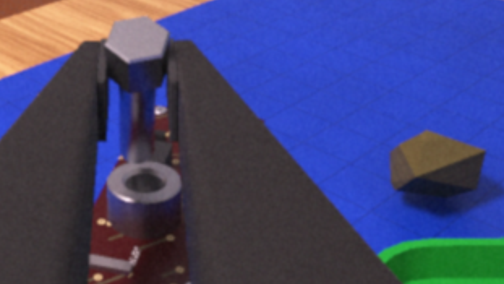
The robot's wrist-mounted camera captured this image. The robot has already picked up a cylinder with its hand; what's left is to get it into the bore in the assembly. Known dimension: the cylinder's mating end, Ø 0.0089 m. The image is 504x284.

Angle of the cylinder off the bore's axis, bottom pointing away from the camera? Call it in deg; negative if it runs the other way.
23

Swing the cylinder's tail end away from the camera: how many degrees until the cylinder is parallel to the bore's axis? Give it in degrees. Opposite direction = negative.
23

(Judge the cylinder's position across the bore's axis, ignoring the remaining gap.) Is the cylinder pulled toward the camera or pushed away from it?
pushed
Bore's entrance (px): (144, 180)
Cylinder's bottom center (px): (136, 149)
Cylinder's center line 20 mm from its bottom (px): (137, 98)
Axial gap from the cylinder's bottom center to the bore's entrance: 8.0 mm
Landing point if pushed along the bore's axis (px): (137, 176)
